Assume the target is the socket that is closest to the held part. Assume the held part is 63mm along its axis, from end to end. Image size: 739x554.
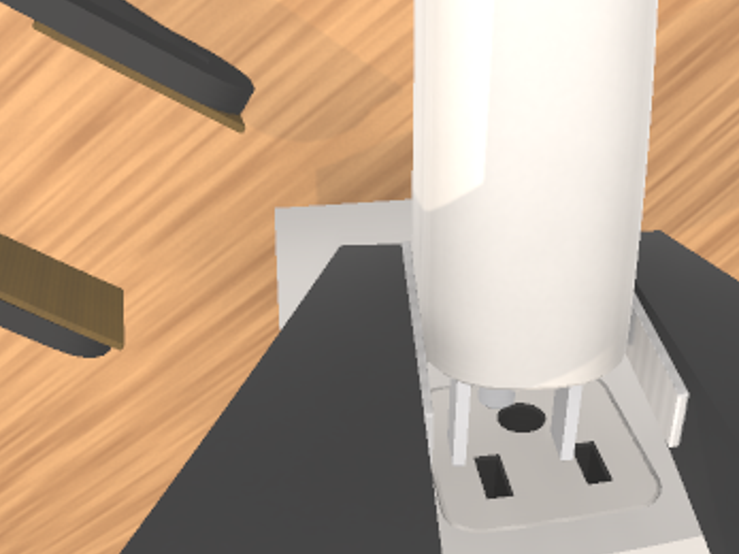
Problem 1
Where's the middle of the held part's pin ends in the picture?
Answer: x=502, y=426
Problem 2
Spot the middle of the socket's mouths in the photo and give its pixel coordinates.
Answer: x=532, y=444
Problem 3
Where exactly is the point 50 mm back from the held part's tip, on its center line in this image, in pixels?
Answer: x=526, y=23
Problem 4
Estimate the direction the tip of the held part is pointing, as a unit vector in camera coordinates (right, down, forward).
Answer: [0.01, 0.97, 0.22]
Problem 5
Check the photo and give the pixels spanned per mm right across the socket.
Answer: 7.7
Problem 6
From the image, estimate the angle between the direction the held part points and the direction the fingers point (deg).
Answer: 94°
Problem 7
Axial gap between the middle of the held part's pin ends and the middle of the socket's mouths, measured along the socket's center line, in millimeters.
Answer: 5 mm
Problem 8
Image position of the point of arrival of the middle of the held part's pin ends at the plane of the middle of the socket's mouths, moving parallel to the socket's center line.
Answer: x=500, y=458
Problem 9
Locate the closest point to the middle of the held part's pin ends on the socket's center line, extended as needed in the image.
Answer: x=535, y=413
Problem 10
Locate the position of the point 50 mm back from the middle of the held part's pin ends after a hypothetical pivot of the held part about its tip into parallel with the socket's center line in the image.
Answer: x=520, y=29
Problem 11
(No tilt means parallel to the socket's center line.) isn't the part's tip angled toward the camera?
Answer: yes
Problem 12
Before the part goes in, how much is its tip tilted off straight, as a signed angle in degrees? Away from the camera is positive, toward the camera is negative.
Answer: -4°
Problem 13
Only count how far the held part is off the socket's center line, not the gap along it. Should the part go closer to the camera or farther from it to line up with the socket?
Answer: Farther
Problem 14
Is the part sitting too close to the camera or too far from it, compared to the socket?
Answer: Too close
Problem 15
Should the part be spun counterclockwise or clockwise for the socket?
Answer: Counterclockwise
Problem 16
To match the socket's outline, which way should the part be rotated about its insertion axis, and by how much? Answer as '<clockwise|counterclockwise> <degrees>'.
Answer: counterclockwise 5
